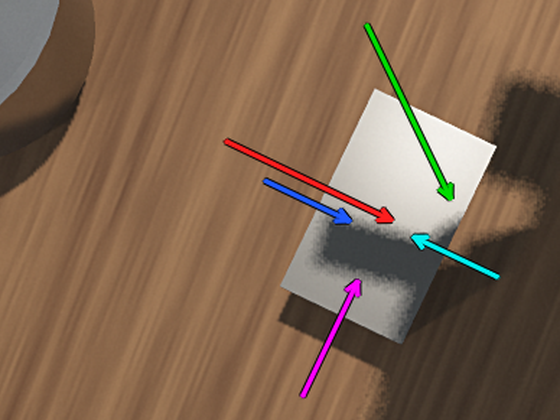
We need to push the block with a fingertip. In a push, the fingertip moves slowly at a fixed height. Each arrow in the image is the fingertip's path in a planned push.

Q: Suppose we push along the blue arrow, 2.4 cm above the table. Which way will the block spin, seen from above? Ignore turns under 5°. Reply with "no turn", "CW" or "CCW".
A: CCW
